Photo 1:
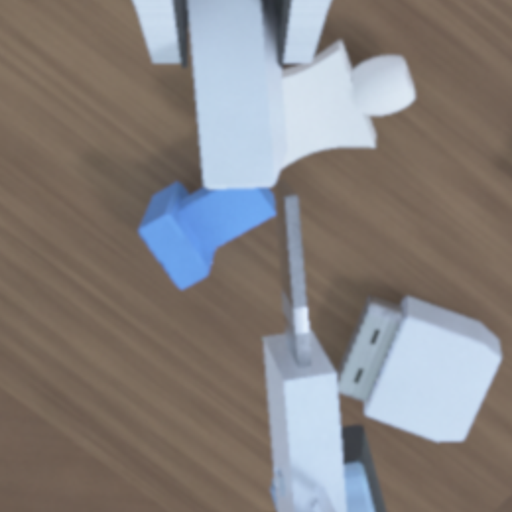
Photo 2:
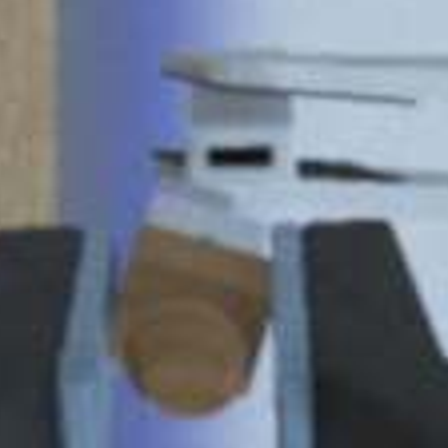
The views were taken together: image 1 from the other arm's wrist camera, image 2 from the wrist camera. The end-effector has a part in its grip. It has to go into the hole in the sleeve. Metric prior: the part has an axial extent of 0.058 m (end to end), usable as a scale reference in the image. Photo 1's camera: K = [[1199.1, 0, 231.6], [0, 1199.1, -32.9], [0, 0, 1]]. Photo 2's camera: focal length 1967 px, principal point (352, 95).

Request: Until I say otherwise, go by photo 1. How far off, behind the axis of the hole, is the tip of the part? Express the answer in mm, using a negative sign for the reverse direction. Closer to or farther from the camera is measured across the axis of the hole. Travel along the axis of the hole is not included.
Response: 3
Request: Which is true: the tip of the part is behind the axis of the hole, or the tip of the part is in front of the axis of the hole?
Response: Behind
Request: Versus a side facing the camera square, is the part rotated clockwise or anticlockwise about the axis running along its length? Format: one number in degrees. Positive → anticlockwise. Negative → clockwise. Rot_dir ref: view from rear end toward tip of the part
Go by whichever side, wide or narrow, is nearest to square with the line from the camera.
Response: -11
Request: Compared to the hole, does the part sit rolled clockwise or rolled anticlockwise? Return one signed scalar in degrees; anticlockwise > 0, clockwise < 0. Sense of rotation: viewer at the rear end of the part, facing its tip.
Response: -18
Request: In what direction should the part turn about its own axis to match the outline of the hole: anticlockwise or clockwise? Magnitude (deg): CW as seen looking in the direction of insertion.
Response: Anticlockwise, 18°
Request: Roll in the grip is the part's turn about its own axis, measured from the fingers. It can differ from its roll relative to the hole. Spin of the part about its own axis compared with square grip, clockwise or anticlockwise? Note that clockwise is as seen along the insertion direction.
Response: Clockwise
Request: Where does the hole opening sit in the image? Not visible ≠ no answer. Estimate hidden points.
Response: (248, 171)
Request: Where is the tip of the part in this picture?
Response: (285, 187)
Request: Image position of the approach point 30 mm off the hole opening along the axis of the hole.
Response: (274, 495)
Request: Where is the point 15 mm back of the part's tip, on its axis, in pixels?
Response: (297, 347)
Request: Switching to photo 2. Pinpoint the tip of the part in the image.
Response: (205, 191)
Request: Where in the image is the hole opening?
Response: (240, 157)
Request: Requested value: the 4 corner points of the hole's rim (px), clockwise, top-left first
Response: (207, 147), (273, 146), (273, 166), (208, 167)
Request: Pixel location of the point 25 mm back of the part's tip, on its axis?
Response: (197, 259)
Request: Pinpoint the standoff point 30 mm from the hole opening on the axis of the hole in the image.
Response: (237, 232)
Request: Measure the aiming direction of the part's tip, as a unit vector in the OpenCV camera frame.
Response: [-0.05, -0.17, 0.98]
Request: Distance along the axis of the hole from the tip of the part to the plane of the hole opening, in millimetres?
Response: 3 mm
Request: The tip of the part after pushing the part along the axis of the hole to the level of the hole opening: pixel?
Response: (206, 185)
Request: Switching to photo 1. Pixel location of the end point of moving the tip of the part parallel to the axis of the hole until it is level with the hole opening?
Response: (282, 159)
